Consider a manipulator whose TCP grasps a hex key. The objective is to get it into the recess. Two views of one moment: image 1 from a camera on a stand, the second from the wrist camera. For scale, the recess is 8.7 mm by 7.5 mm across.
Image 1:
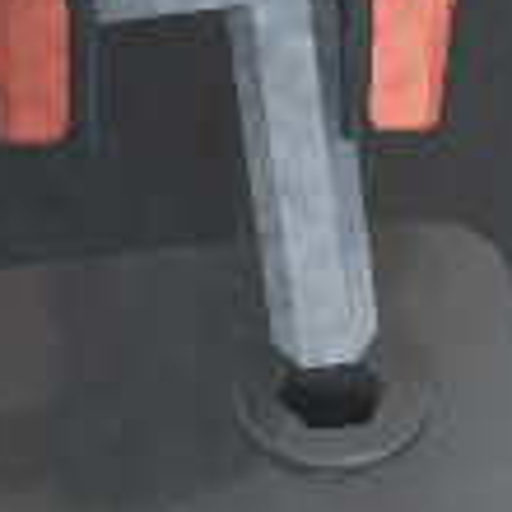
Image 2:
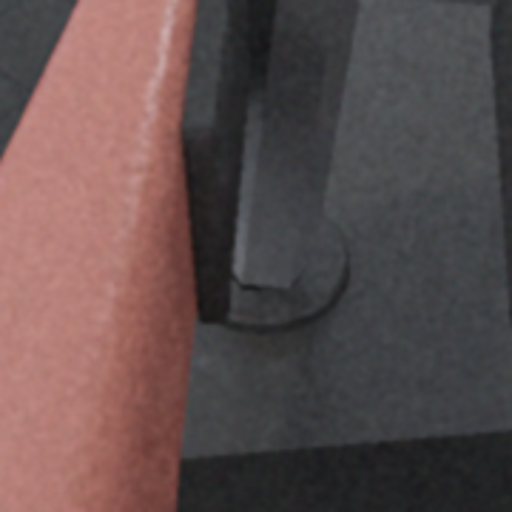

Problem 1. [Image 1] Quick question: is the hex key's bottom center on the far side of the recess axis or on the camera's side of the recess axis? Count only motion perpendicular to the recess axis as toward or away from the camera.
far side
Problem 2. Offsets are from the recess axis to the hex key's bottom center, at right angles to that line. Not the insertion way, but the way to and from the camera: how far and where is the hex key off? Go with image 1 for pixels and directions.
2.6 mm too far from the camera
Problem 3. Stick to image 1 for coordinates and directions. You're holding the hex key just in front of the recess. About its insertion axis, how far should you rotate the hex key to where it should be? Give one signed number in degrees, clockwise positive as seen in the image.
-7°
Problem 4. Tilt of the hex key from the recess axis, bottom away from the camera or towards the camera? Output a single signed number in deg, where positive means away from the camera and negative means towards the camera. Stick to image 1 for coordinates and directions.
-4
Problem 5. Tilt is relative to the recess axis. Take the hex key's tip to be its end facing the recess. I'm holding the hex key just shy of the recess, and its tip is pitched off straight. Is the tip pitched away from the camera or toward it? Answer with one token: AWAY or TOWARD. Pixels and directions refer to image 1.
TOWARD
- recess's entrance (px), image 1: (331, 392)
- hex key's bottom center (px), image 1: (326, 340)
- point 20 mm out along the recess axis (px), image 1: (339, 203)
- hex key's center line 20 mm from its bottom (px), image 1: (299, 136)
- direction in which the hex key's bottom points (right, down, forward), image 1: [0.17, 0.70, 0.70]
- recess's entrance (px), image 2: (265, 256)
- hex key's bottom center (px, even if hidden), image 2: (266, 255)
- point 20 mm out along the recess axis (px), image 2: (257, 87)
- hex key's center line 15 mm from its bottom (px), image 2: (283, 141)
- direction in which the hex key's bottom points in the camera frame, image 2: [-0.12, 0.70, 0.71]
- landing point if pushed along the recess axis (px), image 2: (268, 279)
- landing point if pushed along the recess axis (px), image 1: (325, 368)
